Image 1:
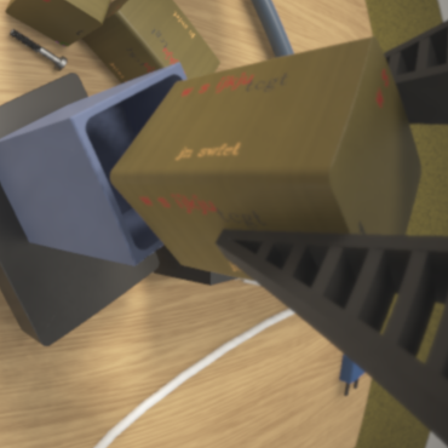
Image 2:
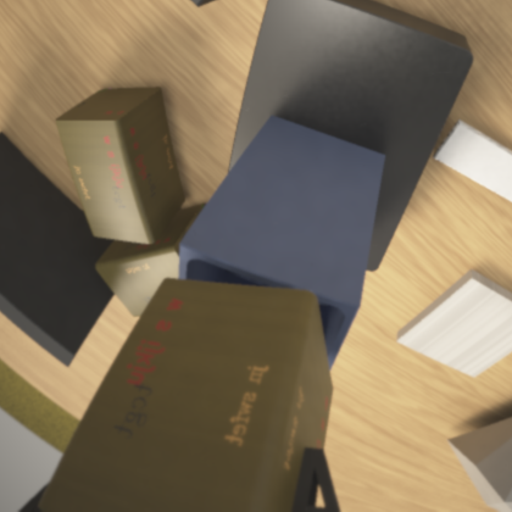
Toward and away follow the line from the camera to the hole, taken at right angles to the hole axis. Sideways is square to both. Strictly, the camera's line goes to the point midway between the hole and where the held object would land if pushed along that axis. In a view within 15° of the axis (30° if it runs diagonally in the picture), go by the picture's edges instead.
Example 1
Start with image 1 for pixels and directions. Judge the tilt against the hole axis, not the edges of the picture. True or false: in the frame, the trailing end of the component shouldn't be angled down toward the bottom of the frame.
True
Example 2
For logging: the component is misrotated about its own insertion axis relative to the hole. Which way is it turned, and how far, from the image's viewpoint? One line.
counterclockwise 21 degrees
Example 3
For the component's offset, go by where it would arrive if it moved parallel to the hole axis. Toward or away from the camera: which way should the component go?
Toward the camera
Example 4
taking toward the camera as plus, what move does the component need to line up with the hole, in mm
+1.8 mm
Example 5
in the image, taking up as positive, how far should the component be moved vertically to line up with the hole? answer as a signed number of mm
+4.5 mm
